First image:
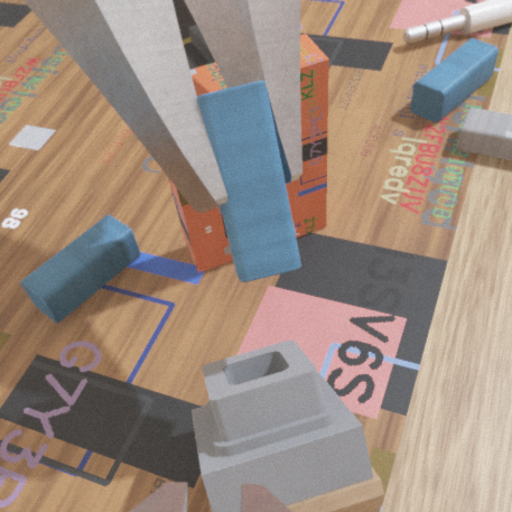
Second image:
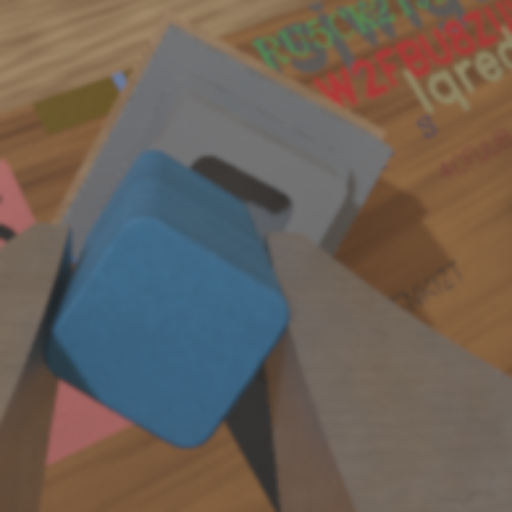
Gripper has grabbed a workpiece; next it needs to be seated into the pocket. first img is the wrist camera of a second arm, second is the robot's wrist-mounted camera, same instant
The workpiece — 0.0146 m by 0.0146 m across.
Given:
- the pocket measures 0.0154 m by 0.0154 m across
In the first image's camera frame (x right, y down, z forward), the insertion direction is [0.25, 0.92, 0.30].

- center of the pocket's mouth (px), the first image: (255, 367)
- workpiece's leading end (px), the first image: (267, 269)
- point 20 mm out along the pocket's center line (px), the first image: (234, 291)
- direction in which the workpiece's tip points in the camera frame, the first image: [0.22, 0.91, 0.34]
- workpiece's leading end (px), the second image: (167, 230)
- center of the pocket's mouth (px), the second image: (223, 224)
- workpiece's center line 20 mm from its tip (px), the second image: (166, 273)
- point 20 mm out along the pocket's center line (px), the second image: (230, 266)
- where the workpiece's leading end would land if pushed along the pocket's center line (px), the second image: (169, 187)
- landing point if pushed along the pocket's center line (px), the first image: (289, 358)
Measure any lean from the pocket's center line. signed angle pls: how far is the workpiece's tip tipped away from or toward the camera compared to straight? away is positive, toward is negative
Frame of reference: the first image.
+3°
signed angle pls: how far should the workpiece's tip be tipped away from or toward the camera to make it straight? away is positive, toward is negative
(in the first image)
-3°
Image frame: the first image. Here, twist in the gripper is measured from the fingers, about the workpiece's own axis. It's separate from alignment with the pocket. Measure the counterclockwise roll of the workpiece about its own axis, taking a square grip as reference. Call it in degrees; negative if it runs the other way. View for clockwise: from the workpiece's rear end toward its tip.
-31
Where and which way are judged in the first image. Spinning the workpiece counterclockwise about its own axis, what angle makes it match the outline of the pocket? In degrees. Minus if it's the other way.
4
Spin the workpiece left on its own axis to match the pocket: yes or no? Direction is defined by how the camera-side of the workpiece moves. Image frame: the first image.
no
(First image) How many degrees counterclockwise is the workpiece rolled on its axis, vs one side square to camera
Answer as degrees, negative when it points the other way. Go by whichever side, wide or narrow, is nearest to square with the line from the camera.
5
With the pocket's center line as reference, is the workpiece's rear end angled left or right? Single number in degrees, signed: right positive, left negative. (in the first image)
1
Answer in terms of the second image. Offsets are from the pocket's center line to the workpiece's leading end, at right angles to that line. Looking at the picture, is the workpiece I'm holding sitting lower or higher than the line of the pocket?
higher
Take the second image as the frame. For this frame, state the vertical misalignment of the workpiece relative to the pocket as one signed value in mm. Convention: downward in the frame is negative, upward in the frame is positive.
+5 mm
